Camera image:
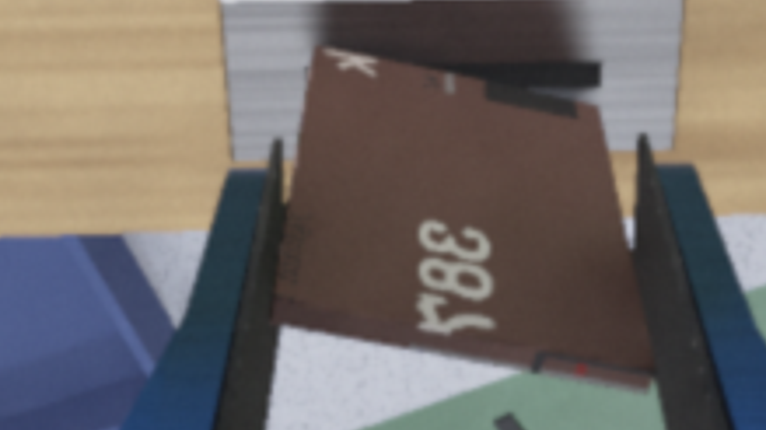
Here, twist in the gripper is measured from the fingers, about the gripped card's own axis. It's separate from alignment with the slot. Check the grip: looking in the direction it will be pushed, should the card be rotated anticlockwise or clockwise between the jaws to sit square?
It should be rotated anticlockwise between the jaws.
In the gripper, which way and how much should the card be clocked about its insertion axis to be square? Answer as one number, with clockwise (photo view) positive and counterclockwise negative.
-14.3°
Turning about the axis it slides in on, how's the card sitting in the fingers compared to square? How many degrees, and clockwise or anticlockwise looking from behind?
14.3 degrees clockwise
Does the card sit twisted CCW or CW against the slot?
It sits twisted 14.3° CW.
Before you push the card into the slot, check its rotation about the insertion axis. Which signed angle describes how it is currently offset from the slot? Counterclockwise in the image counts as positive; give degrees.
-14.3°
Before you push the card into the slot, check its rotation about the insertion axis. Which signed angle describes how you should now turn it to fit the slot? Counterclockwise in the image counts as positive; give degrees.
+14.3°
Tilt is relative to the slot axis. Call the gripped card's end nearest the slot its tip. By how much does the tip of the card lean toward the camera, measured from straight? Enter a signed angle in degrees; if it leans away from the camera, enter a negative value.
-2.9°
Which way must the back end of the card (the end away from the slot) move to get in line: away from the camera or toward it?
Away from the camera
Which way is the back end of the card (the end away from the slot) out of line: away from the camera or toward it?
Toward it
